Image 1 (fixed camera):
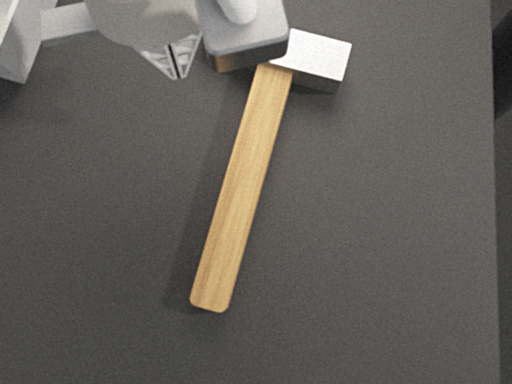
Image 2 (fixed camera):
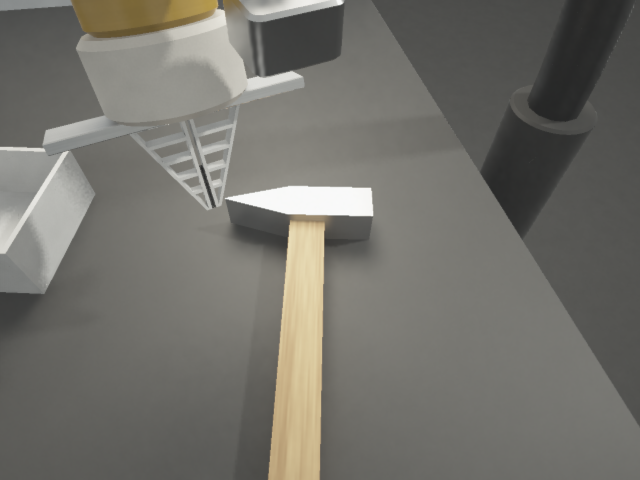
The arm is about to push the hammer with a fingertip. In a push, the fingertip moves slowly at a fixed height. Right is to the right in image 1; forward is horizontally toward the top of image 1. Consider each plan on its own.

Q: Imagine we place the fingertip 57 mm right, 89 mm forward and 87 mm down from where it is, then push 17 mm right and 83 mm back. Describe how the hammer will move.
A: It slides, and turns counterclockwise by about 30° (seen from above).

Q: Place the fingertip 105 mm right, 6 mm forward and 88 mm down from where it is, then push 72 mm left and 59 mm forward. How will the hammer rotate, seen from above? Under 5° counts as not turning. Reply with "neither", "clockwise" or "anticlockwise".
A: clockwise

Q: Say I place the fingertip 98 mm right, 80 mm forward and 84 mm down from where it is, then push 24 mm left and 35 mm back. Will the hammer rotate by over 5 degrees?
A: No.

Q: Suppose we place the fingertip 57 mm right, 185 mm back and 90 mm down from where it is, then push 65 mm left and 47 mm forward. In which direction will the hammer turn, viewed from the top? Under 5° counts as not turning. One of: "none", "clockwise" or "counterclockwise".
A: clockwise

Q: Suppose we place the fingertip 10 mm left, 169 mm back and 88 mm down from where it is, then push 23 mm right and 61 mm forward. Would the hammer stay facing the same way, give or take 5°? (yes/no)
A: yes

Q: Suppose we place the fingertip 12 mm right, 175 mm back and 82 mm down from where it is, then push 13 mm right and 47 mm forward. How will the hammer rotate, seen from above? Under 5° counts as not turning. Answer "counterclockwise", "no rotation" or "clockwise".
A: no rotation
